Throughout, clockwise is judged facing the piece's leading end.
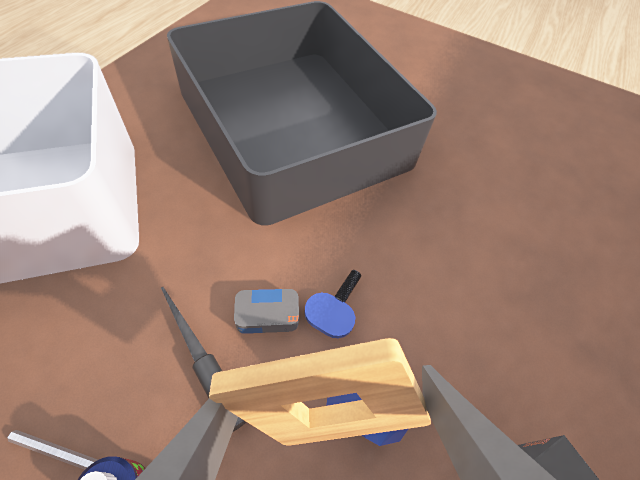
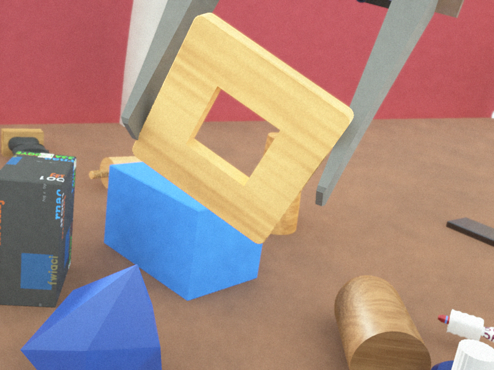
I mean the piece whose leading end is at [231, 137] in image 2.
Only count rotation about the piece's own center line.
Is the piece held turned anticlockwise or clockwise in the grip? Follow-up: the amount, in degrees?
18° clockwise
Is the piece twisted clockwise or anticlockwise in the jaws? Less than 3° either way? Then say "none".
Clockwise
